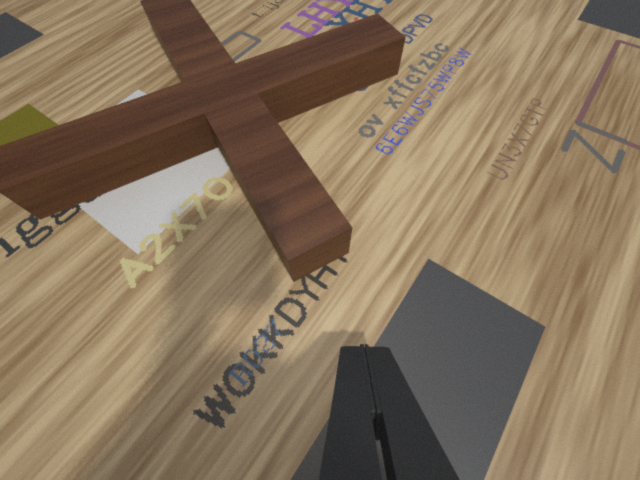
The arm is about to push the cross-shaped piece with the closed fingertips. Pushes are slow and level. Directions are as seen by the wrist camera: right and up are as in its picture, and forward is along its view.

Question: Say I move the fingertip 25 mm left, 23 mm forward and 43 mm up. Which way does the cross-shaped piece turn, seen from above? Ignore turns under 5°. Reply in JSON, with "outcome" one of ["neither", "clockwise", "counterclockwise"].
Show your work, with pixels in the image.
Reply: The push goes from (363, 356) to (282, 205).
In the image, it goes mostly up.
The center of mass is at (226, 105). Projected to the push's height, it's at (224, 99).
The push's line passes through the center of mass.
Pushing up, through the center of mass, slides it with almost no turn.
Answer: {"outcome": "neither"}
